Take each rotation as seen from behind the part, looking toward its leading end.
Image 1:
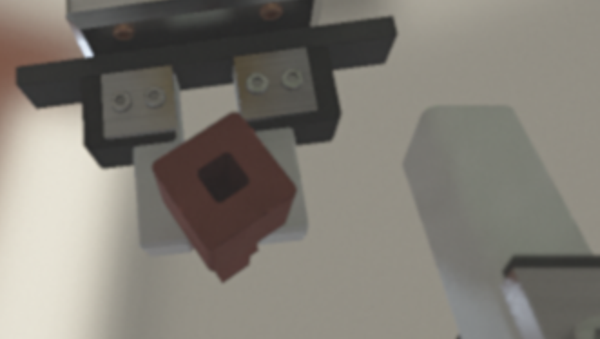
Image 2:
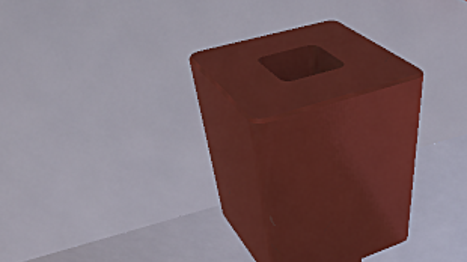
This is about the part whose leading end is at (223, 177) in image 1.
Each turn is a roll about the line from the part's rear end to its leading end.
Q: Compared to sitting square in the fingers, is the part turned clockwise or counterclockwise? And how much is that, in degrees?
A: Clockwise, 28 degrees
